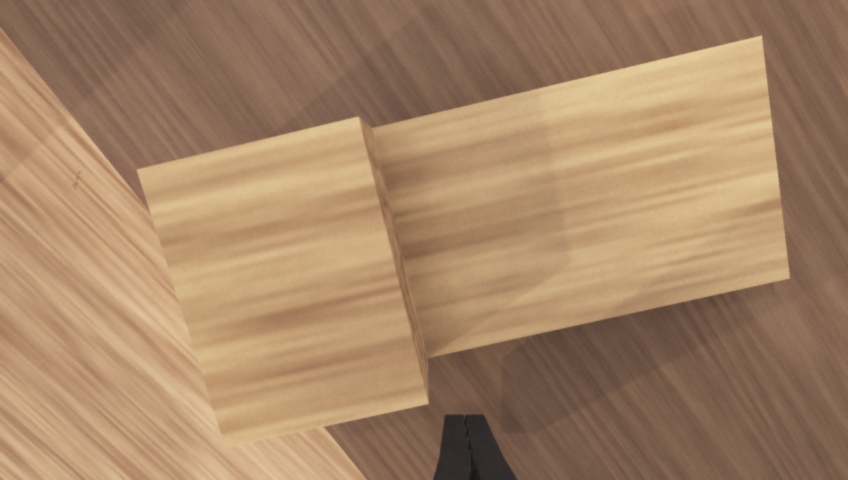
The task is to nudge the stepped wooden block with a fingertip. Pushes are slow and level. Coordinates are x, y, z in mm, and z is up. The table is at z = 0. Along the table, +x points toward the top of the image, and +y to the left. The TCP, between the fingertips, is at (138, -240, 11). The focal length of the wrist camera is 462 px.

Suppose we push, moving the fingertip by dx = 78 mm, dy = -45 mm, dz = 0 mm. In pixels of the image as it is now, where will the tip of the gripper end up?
(667, 139)

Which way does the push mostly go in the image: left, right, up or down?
up

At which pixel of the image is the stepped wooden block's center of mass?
(445, 235)

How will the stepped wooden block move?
It slides, and turns counterclockwise by about 35° (seen from above).

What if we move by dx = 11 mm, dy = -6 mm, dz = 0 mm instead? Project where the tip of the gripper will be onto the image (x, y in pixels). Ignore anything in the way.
(490, 414)

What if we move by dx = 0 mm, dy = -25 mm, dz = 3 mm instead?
(566, 461)
